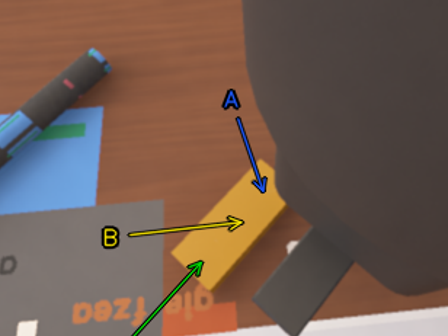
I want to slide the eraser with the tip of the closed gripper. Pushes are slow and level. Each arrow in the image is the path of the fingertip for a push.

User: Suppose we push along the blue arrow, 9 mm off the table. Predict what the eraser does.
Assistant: It slides, and turns clockwise by about 25° (seen from above).
